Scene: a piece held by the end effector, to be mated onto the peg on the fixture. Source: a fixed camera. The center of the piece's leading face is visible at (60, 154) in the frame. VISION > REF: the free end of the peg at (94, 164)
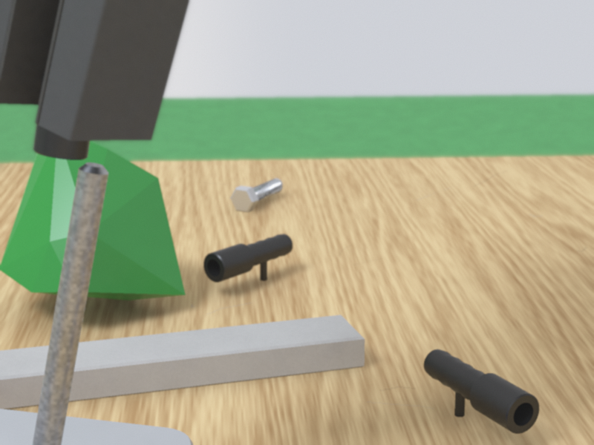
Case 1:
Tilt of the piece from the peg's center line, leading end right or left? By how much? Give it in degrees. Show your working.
Leading end at (60, 154)
10 mm back along its center line: (67, 97)
If it were straight, that would be at (69, 98)
The difference has a component of 1.6 px left
At about 5.98 px/mm, that's 1.6 / 5.98 = 0.3 mm
Its rear end leans asin(0.3 / 10) = 2° that way, so its leading end points right
So: Right, 2 degrees

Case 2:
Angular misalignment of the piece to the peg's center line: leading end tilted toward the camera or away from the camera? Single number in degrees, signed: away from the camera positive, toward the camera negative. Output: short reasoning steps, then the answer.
Leading end at (60, 154)
10 mm back along its center line: (67, 97)
If it were straight, that would be at (69, 98)
The difference has a component of 0.4 px away from the camera
At about 0.95 px/mm, that's 0.4 / 0.95 = 0.4 mm
Its rear end leans asin(0.4 / 10) = 2° that way, so its leading end points toward the camera
So: -2
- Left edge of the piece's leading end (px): (32, 150)
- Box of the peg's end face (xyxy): [85, 162, 103, 167]
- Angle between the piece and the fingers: 7 degrees
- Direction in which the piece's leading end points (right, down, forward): [-0.17, 0.97, 0.19]
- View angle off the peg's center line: 78 degrees

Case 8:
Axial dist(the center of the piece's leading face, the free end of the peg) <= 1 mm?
Yes
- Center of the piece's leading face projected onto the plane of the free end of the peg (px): (59, 156)
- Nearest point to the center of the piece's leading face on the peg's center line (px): (95, 162)
